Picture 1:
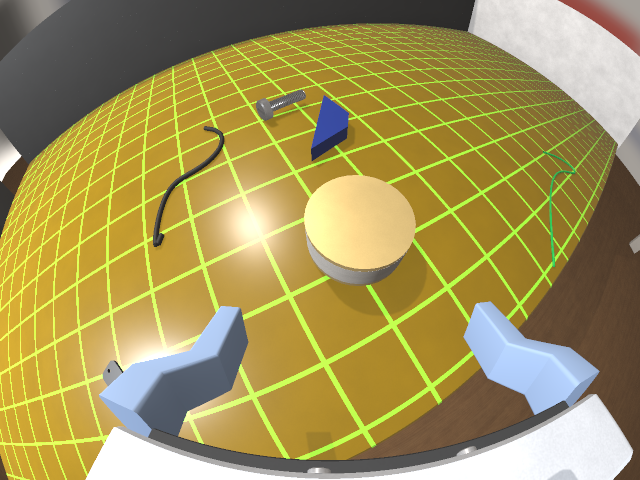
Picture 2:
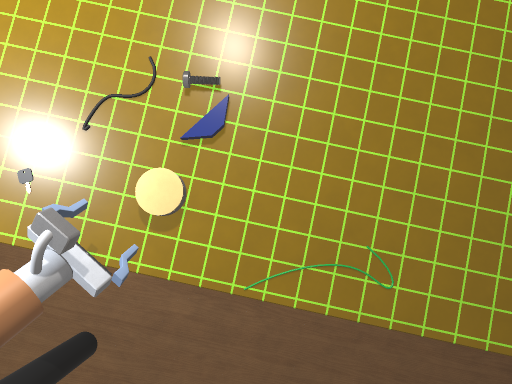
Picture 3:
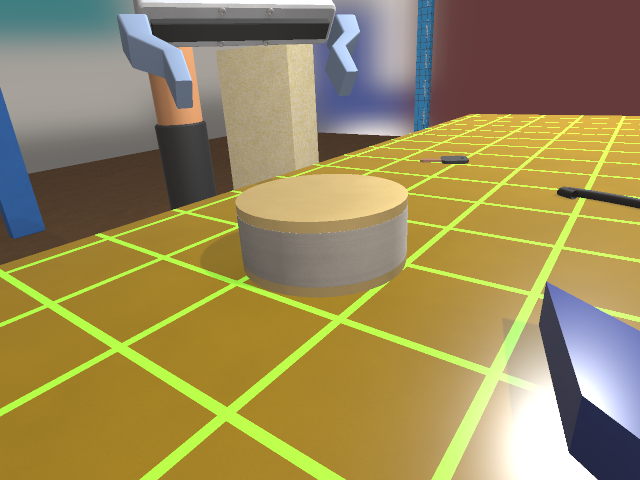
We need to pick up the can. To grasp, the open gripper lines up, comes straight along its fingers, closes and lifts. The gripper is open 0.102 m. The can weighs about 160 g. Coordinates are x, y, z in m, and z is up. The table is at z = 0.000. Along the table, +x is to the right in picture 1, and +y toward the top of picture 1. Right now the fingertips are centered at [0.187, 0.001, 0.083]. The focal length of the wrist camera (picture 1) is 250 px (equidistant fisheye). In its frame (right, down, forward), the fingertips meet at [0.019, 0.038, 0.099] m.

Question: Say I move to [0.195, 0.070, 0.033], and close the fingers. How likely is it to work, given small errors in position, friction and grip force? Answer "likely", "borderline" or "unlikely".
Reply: borderline

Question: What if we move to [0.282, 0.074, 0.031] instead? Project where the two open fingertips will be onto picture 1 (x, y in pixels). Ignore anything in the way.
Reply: [405, 236] and [508, 237]

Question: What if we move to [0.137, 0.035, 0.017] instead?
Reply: [212, 291] and [348, 296]
